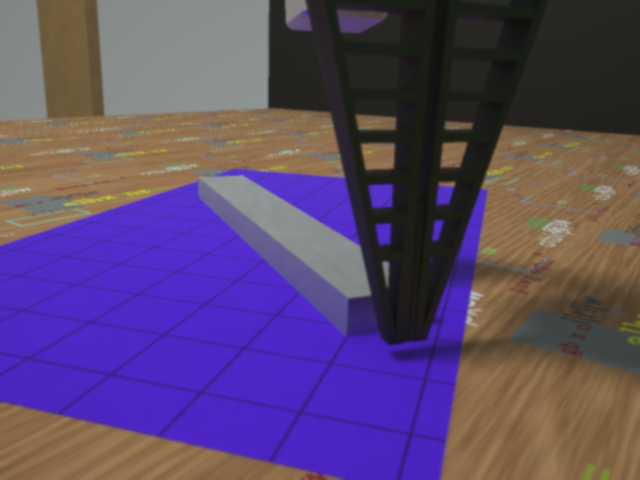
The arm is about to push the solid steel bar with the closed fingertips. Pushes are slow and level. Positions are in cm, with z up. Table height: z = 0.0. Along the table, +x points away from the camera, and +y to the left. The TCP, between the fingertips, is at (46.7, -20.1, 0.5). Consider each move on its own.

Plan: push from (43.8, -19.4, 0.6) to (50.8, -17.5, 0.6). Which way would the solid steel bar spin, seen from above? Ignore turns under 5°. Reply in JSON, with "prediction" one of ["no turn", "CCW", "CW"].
{"prediction": "no turn"}

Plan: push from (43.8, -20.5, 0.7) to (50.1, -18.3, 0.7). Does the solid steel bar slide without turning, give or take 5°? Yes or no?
Yes
